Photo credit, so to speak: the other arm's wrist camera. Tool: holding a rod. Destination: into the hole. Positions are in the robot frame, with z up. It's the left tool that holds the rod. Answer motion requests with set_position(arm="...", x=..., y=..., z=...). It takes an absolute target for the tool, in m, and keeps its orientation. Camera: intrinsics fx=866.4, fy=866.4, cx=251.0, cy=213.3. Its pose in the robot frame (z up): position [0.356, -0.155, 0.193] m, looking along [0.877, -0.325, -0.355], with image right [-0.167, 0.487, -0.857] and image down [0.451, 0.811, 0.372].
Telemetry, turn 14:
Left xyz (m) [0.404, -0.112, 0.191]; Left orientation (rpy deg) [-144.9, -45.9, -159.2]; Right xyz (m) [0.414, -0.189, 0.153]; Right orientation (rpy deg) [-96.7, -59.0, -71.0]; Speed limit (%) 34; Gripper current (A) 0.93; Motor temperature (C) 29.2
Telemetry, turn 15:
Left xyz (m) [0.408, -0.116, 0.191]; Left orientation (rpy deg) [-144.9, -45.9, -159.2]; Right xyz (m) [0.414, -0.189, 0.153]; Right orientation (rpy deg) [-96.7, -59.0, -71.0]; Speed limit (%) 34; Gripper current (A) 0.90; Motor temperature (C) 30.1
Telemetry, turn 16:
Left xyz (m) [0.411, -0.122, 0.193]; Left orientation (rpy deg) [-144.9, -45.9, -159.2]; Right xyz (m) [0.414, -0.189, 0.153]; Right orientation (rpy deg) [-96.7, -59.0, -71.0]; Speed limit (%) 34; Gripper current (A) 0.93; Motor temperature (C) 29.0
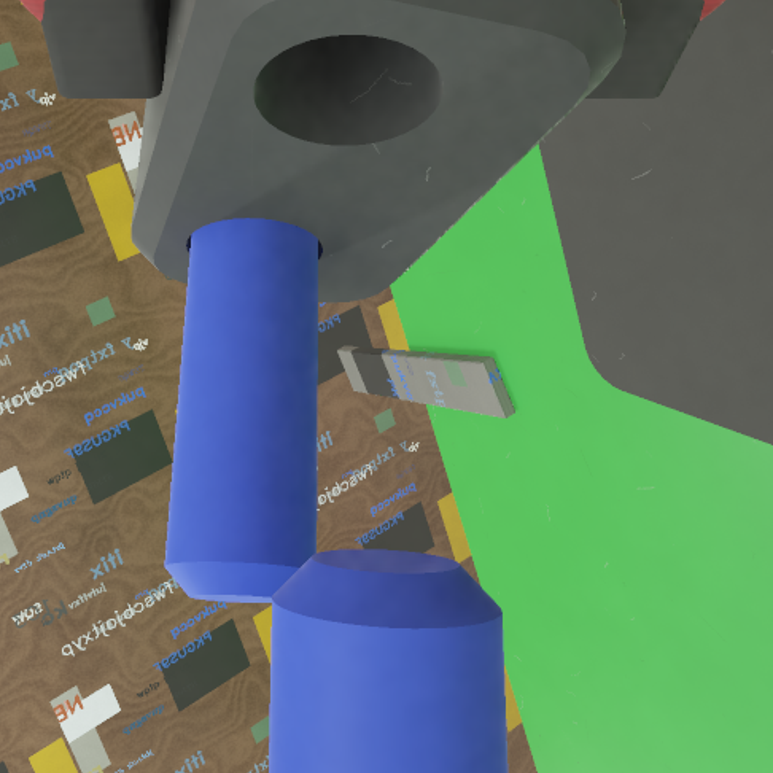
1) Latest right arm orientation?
[-96.7, -59.0, -71.0]
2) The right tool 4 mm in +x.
set_position(arm="right", x=0.418, y=-0.189, z=0.153)
